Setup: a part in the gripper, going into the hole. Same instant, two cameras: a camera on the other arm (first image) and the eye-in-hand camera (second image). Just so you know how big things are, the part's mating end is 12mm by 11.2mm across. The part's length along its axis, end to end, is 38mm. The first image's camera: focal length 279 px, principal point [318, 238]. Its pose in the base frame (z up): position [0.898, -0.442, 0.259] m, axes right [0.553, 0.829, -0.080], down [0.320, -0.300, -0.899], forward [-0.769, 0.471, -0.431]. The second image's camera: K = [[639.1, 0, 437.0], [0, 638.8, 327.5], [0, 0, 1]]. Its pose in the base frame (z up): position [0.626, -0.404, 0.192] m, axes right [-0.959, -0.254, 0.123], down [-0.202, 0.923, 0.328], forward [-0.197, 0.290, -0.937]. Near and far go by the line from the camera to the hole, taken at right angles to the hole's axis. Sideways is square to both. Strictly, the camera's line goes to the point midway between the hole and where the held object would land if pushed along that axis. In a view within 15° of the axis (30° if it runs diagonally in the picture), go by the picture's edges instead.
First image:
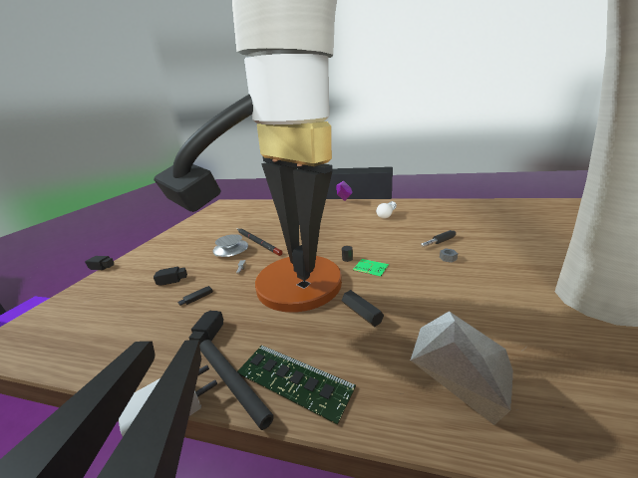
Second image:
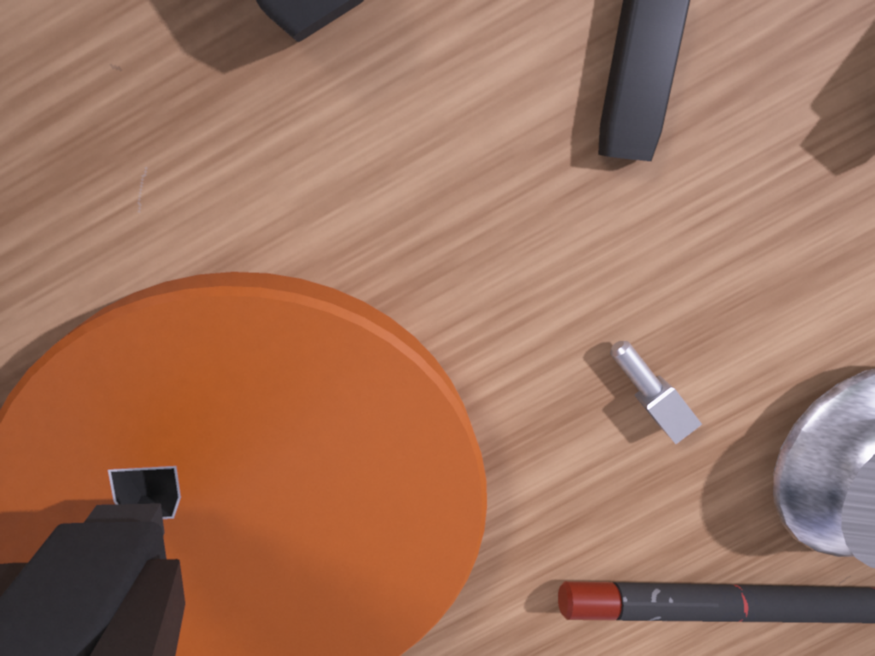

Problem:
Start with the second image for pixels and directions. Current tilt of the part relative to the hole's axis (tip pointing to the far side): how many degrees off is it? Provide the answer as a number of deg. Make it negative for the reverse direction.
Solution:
-2

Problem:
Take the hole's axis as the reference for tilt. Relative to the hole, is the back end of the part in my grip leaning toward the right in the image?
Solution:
No

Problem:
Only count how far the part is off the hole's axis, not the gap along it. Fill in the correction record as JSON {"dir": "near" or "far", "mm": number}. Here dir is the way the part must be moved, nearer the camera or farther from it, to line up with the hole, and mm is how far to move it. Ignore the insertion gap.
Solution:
{"dir": "near", "mm": 1.4}

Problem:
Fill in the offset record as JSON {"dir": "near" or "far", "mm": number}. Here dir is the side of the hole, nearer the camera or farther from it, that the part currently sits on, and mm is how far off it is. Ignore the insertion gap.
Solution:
{"dir": "far", "mm": 1.4}

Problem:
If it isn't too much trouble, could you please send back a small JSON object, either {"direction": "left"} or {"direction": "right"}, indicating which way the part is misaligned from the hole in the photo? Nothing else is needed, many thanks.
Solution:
{"direction": "right"}
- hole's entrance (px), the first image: [303, 284]
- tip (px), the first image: [304, 277]
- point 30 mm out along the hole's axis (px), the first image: [301, 262]
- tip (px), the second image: [133, 527]
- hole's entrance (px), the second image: [146, 494]
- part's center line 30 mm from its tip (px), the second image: [58, 650]
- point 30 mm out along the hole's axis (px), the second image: [91, 597]
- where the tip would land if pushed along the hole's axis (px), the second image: [147, 500]
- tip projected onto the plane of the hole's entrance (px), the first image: [304, 283]
